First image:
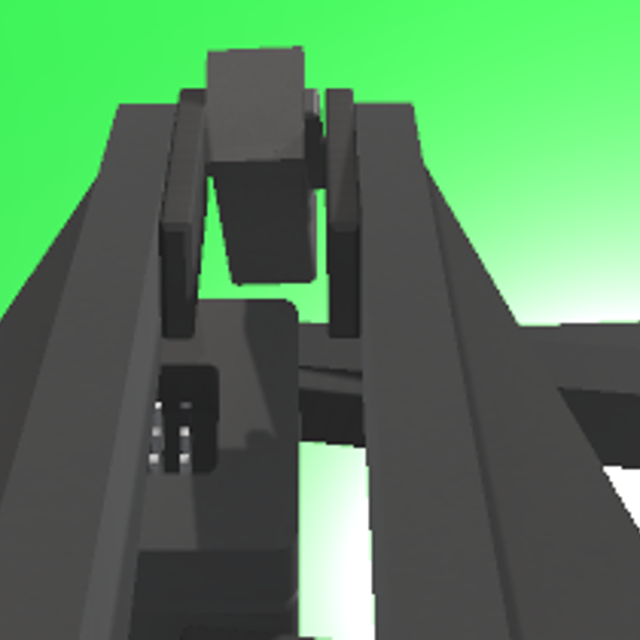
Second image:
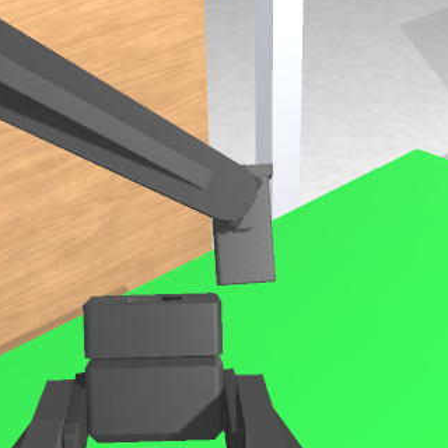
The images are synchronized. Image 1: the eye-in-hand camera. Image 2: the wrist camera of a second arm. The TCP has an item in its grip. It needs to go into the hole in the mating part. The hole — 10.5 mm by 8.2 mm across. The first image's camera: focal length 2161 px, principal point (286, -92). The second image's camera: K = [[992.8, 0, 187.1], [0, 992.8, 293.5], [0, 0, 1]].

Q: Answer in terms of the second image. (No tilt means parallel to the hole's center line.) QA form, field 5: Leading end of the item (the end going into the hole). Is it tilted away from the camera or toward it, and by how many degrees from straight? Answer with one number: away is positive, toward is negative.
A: -4°
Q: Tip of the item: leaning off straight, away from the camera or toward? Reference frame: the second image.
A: Toward
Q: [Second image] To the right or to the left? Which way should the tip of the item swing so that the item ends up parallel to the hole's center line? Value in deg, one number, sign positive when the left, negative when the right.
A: 3
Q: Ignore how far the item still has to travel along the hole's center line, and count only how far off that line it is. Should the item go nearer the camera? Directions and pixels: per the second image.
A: No
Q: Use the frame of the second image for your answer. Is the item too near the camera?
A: Yes
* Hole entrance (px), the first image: (169, 418)
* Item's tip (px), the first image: (274, 238)
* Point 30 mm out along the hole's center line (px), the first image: (149, 201)
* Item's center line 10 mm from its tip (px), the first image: (264, 172)
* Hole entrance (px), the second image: (153, 299)
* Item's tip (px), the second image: (245, 283)
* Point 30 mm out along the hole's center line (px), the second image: (148, 131)
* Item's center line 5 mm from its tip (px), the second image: (243, 254)
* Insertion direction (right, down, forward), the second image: [0.03, 1.00, 0.08]
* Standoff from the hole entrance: 2.9 mm
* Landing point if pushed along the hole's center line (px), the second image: (246, 300)
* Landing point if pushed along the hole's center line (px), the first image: (274, 258)
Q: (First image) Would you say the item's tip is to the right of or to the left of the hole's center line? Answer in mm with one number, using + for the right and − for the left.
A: 9.8
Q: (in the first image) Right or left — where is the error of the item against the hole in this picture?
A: Right
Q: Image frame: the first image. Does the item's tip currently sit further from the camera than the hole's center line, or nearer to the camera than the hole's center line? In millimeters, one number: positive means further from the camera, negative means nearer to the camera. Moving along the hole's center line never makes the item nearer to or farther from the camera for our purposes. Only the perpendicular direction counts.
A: 15.5
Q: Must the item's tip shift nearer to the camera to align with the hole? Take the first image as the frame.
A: Yes
